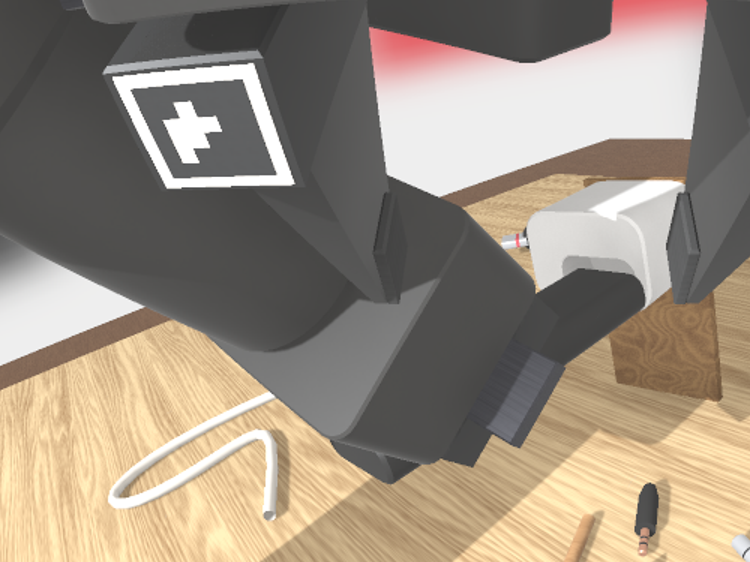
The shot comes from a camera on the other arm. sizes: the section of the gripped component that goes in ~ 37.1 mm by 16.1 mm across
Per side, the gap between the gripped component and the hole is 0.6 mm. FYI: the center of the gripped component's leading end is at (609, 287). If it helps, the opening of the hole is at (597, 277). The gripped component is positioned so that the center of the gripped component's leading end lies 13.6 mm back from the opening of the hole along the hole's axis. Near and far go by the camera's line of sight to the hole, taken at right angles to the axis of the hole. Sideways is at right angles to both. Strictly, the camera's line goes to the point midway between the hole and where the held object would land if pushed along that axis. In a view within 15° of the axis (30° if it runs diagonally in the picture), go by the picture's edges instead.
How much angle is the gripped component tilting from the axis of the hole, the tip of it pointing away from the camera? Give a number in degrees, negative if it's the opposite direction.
-5
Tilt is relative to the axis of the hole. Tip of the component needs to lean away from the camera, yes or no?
Yes
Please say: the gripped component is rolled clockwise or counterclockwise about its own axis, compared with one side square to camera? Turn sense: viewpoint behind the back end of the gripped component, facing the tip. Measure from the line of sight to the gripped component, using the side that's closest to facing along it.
Clockwise
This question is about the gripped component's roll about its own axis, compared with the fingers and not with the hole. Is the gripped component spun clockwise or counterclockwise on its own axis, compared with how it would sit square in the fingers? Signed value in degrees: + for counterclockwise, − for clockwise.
21
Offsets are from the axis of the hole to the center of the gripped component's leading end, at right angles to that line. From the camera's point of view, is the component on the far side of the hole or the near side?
The near side
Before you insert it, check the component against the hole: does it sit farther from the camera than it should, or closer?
Closer
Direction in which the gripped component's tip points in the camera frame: [0.68, -0.36, 0.64]
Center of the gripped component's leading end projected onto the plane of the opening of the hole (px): (627, 275)
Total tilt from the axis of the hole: 5°
